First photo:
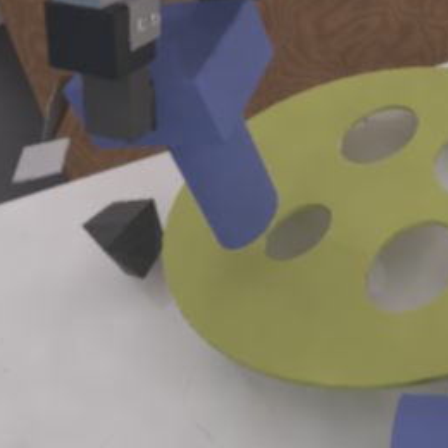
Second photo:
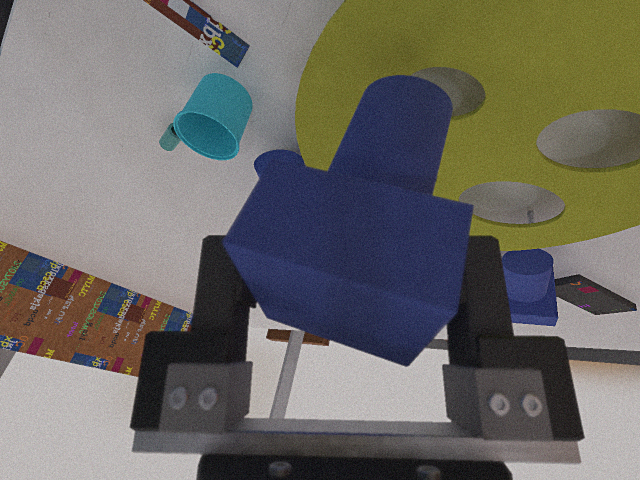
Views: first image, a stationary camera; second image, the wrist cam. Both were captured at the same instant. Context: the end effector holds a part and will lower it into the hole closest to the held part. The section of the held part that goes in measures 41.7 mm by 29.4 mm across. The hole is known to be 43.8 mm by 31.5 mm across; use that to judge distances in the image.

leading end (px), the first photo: [247, 215]
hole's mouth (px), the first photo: [297, 230]
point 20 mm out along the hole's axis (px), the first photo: [290, 200]
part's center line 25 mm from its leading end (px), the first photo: [229, 179]
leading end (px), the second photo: [405, 105]
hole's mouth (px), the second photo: [442, 95]
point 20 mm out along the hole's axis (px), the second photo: [440, 123]
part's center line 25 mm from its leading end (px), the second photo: [393, 142]
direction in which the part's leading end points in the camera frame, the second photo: [0.34, -0.81, 0.47]
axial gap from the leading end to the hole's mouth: 26.6 mm
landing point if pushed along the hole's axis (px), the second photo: [411, 68]
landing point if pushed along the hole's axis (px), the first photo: [259, 255]

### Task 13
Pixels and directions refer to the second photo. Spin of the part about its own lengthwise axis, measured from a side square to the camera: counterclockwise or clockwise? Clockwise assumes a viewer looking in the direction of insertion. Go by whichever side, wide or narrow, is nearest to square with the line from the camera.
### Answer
counterclockwise

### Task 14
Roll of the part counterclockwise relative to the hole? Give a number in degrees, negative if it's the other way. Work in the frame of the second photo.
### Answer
14

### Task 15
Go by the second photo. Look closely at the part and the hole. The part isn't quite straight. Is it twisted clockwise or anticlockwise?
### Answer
anticlockwise

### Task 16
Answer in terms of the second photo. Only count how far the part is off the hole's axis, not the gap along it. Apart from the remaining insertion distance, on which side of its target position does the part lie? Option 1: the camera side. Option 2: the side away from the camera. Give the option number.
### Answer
1

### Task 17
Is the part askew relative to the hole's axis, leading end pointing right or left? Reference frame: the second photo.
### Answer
right

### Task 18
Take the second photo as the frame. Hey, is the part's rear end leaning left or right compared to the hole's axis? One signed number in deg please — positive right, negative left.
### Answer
-7

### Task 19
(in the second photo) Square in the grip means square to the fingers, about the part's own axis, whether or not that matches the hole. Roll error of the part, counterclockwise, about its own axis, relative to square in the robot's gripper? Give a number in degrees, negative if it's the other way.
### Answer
1

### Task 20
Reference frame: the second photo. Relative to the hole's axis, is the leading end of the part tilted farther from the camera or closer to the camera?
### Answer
farther

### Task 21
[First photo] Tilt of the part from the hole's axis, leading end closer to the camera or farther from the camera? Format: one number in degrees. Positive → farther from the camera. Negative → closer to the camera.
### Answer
4

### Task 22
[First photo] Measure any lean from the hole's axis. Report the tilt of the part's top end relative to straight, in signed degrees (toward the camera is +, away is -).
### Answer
+4°
